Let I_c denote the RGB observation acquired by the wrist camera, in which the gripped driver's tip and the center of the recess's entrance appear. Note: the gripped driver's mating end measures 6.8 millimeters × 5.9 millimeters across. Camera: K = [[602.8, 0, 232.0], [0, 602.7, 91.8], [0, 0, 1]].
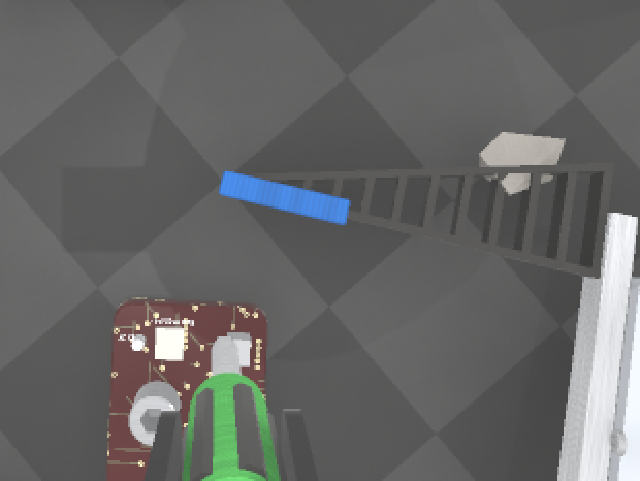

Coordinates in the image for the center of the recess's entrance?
(153, 421)

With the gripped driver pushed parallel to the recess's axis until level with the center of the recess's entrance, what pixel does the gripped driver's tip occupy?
(225, 342)

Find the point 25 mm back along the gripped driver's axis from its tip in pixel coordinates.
(226, 382)

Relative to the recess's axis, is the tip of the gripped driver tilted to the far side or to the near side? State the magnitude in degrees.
5° to the far side

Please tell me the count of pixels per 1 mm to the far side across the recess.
3.8

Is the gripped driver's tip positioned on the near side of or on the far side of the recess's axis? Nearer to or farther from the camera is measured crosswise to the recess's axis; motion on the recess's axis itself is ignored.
near side

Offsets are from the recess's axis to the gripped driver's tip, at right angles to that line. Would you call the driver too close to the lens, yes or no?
Yes

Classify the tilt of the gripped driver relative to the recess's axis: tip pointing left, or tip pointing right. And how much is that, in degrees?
1° left

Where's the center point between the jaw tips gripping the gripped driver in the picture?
(231, 445)

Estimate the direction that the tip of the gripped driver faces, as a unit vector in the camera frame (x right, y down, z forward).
[-0.03, 0.11, 0.99]

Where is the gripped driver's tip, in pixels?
(224, 347)

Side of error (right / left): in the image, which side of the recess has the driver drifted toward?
Right
